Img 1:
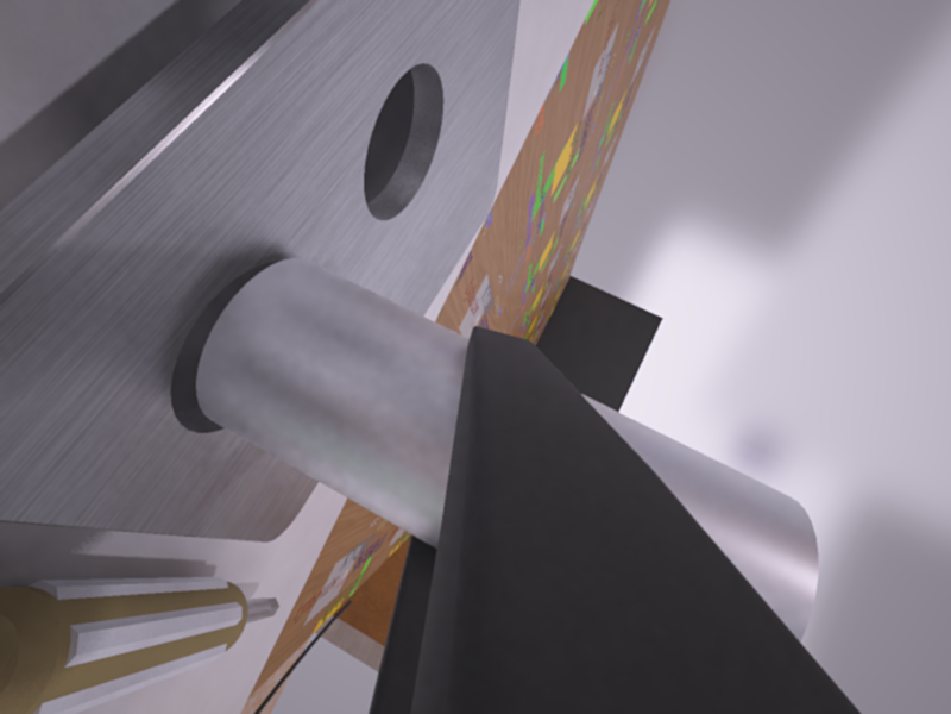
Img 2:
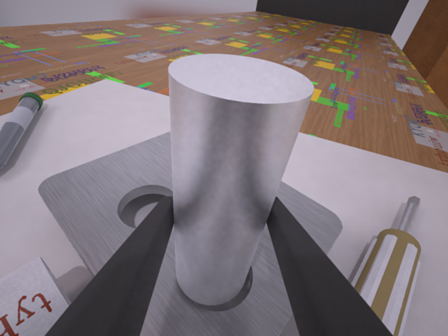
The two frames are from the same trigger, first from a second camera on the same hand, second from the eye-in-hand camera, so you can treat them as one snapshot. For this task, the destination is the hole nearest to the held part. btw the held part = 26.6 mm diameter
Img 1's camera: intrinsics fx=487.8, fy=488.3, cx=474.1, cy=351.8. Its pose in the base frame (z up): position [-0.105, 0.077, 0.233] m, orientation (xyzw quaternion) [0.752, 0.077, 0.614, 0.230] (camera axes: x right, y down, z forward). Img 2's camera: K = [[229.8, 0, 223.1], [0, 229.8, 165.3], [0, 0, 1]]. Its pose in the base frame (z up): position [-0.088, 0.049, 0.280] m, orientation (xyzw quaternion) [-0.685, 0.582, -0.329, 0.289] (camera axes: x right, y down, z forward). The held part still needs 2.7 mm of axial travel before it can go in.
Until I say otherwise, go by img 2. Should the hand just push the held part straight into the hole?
No. Shift the held part 2 mm to the right. Then push it straight in.
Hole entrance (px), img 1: (251, 348)
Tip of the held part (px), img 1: (270, 342)
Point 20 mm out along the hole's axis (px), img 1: (366, 409)
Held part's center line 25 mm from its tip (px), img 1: (418, 420)
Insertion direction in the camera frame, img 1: [-0.89, -0.44, 0.14]
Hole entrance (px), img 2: (217, 271)
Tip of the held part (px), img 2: (211, 266)
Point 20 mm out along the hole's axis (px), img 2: (223, 241)
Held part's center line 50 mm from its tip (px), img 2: (227, 163)
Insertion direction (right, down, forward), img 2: [-0.11, 0.78, 0.62]
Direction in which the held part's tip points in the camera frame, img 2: [-0.11, 0.78, 0.62]
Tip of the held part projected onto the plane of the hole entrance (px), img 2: (211, 270)
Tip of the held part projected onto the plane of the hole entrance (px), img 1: (255, 334)
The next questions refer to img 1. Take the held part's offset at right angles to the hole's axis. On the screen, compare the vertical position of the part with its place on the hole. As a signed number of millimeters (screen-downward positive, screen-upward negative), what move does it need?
+2 mm
